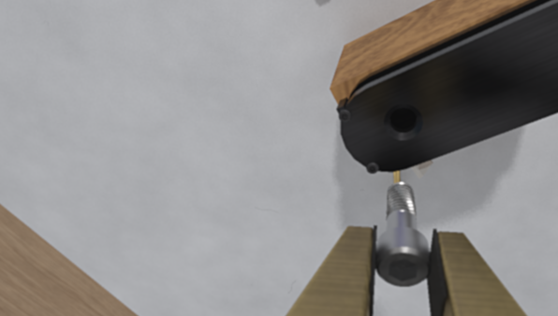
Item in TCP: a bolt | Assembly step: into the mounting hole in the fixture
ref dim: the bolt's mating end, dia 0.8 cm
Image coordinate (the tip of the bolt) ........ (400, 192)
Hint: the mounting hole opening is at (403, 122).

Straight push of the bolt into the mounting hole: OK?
No. Swing the bolt's rear end 4° to the near side, pivoting on its leading end. Shift the bolt 1 mm right and 12 mm to the near side. Then slide it straight in.
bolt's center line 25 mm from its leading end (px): (402, 256)
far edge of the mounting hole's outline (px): (403, 135)
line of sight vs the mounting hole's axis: 21°
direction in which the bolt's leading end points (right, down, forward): [0.09, -0.49, 0.87]
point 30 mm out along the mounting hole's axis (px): (404, 164)
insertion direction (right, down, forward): [0.11, -0.43, 0.90]
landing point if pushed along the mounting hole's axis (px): (400, 154)
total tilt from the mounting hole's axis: 4°
